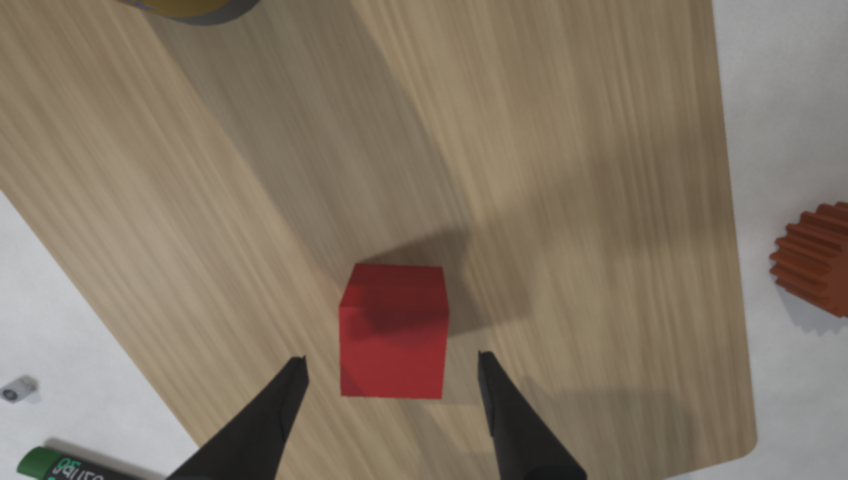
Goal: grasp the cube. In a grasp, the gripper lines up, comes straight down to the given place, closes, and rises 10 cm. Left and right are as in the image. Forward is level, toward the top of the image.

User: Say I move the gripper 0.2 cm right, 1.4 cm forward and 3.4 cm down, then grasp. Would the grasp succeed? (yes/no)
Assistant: yes

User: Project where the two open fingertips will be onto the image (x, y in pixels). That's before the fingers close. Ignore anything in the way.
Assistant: (331, 284) and (470, 281)

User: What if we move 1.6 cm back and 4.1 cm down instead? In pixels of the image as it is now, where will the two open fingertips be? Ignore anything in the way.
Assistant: (336, 339) and (462, 335)

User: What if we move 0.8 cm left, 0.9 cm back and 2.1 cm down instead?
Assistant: (305, 351) and (448, 347)
